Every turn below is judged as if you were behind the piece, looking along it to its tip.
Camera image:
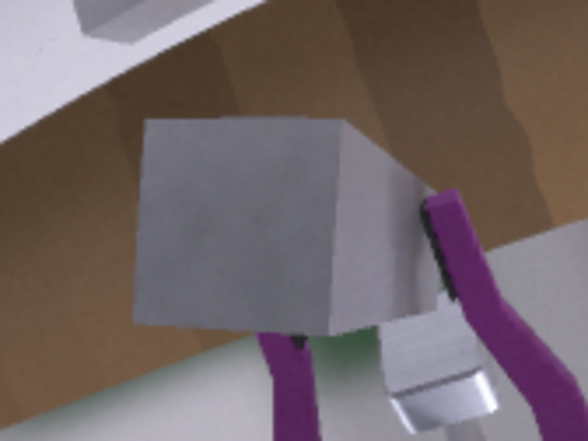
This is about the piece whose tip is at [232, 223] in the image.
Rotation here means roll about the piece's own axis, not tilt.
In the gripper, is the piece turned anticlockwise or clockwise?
anticlockwise
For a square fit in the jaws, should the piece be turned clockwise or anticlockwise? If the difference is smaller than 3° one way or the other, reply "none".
clockwise
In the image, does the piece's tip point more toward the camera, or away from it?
toward
